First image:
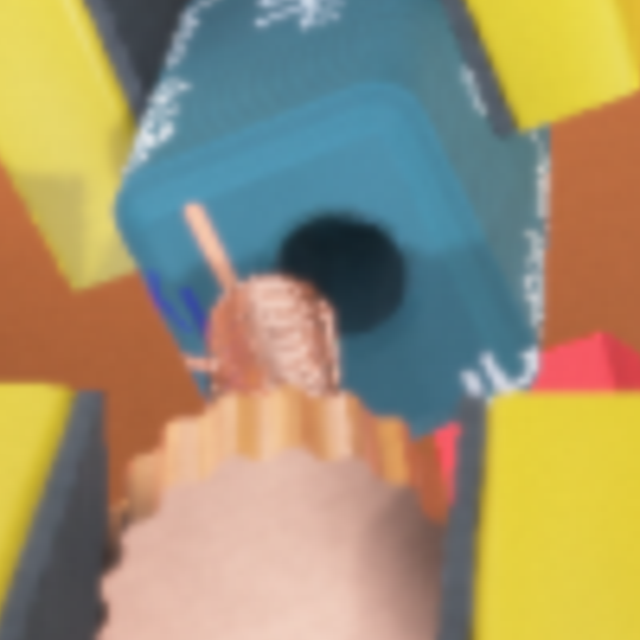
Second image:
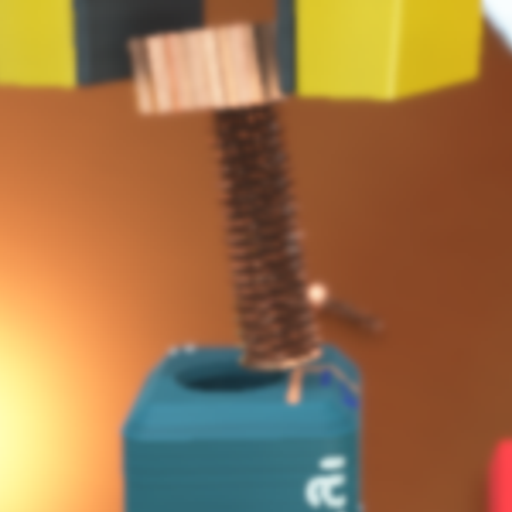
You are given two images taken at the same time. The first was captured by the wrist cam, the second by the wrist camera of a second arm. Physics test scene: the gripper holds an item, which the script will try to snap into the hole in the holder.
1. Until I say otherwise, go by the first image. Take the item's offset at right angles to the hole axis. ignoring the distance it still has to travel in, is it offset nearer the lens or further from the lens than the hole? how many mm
further from the lens, 3.3 mm
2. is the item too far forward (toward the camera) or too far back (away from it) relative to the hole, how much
too far back, 3.3 mm
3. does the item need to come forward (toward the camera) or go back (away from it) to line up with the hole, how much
forward, 3.3 mm
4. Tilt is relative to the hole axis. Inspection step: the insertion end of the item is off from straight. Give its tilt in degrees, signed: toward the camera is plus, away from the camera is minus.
-1.8°
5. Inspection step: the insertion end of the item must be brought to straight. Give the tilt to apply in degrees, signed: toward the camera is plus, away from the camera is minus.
1.8°
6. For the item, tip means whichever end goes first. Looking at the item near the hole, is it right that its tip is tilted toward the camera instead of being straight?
No
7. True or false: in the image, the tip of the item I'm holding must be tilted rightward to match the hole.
True
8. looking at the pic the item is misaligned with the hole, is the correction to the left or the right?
to the right
